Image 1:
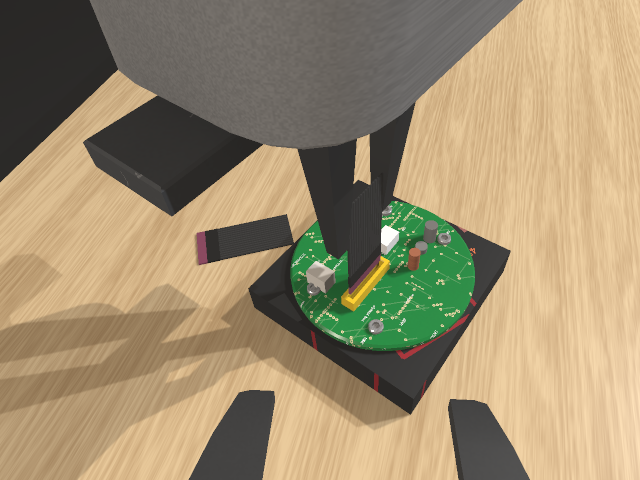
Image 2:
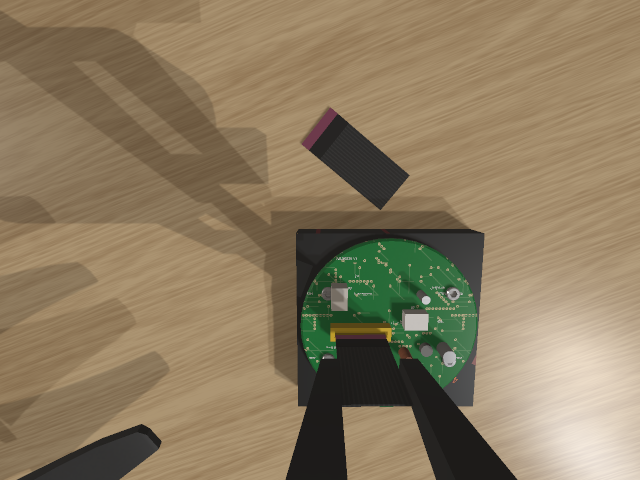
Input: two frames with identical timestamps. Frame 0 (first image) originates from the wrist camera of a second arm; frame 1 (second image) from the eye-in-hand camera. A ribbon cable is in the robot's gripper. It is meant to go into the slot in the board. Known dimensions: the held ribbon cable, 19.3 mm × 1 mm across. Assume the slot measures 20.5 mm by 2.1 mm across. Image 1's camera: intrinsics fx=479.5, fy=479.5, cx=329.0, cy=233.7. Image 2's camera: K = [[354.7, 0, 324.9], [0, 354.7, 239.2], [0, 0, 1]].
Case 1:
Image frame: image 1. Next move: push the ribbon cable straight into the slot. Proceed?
Yes. It's lined up and straight, so guide it straight in.

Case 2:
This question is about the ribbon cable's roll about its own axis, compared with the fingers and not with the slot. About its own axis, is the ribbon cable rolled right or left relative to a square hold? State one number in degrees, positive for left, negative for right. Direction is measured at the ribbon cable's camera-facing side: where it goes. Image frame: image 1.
0
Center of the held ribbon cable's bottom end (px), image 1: (365, 276)
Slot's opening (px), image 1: (366, 278)
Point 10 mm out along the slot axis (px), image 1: (366, 262)
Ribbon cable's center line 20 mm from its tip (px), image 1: (365, 241)
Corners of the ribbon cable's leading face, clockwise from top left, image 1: (378, 258), (380, 260), (350, 294), (348, 293)
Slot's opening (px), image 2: (360, 334)
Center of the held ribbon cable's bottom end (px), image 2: (360, 335)
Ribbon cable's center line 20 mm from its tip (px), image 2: (366, 361)
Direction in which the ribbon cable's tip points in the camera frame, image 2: [-0.01, -0.15, 0.99]
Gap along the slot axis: 1.7 mm
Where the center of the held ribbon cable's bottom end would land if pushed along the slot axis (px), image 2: (359, 334)
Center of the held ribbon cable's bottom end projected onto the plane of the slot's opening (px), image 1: (365, 278)

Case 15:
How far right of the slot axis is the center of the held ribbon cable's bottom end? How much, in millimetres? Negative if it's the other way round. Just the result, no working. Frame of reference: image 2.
-0.4

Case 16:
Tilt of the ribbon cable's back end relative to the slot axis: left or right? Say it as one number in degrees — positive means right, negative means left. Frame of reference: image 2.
0
